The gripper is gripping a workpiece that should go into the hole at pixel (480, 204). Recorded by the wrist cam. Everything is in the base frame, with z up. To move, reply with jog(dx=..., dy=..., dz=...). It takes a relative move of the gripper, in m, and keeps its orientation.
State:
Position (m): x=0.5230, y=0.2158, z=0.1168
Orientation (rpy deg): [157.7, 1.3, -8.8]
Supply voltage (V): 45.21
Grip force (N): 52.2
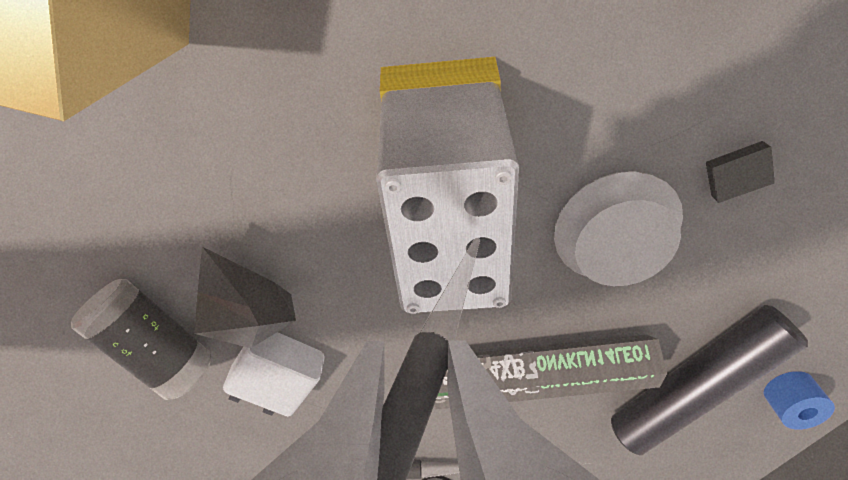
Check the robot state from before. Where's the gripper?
x=0.5230, y=0.2158, z=0.1168
